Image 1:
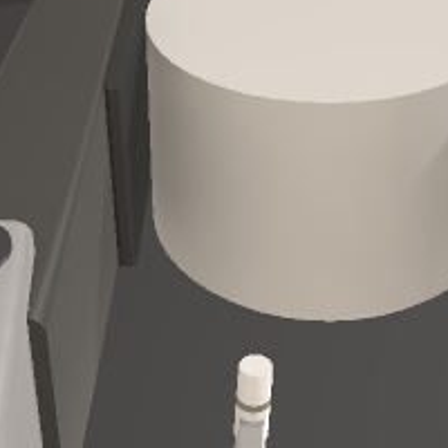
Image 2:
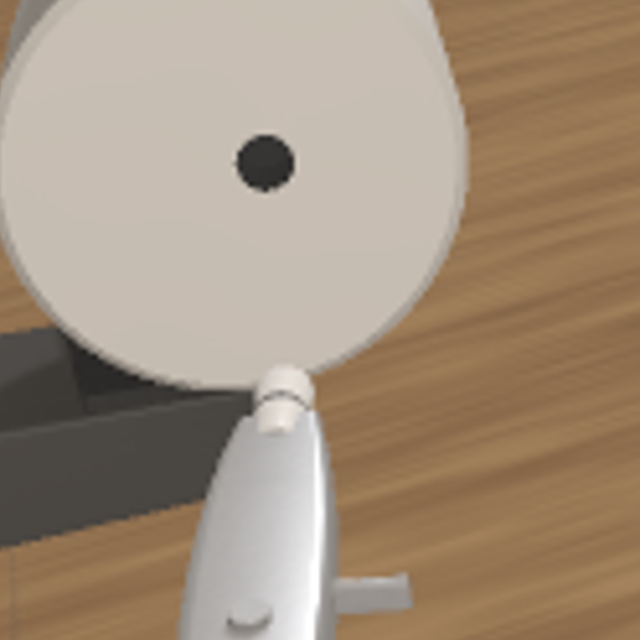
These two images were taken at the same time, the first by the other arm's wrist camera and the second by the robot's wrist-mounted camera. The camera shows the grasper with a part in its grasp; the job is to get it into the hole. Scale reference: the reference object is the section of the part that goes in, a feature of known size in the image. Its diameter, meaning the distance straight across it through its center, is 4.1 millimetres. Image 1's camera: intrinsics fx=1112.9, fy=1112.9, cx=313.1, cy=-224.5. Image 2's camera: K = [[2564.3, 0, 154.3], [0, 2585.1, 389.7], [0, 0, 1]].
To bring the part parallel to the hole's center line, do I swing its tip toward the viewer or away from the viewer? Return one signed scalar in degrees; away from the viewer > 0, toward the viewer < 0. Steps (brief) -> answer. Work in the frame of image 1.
Tip at [255, 365]
10 mm back along its center line: [250, 440]
If it were straight, that would be at [256, 433]
The difference has a component of 6.7 px toward the viewer
At about 6.74 px/mm, that's 6.7 / 6.74 = 1.0 mm
Its tail end leans asin(1.0 / 10) = 6° that way, so its tip points away from the viewer
So: -6
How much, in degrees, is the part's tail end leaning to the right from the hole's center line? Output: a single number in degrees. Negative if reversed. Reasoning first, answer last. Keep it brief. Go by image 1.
Tip at [255, 365]
10 mm back along its center line: [250, 440]
If it were straight, that would be at [256, 433]
The difference has a component of 6.1 px to the left
At about 8.21 px/mm, that's 6.1 / 8.21 = 0.7 mm
Its tail end leans asin(0.7 / 10) = 4° that way, so its tip points to the right
So: -4
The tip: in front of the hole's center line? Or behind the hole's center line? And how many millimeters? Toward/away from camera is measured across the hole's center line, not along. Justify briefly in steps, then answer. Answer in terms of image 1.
Image 1: tip at [255, 365], hole at [329, 188]
Image 2: tip at [285, 390], hole at [265, 163]
Let g be the gap along the axis, d the offset away from image 1's camera, and s the offset to the right in image 1
s ≈ -8.8 mm
In image 1 it looks 20.1 mm out along the axis: 0.82 g - 0.57 d - 0.02 s = 20.1
In image 2 it looks 0.1 mm across the axis (right is positive): 1.0 d - 0.03 s = 0.1
Solving: g = 24.2 mm, d = -0.2 mm
So: 0.2 mm in front
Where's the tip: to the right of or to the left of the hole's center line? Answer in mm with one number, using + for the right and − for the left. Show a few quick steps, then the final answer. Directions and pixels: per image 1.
Tip at [255, 365], hole at [329, 188]
Gap along the axis ≈ 24.0 mm
Pushed straight in, it lands at [253, 190]
Its miss has a component of 76.6 px to the left
Scale that way ≈ 8.69 px/mm
Offset = 76.6 / 8.69 = 8.8 mm
So: -8.8
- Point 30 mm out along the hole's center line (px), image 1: [328, 404]
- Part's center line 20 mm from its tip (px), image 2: [268, 540]
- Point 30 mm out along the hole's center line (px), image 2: [277, 309]
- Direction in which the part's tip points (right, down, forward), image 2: [0.10, -0.49, 0.87]
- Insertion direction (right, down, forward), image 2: [0.01, -0.41, 0.91]
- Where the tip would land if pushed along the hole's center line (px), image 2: [275, 267]
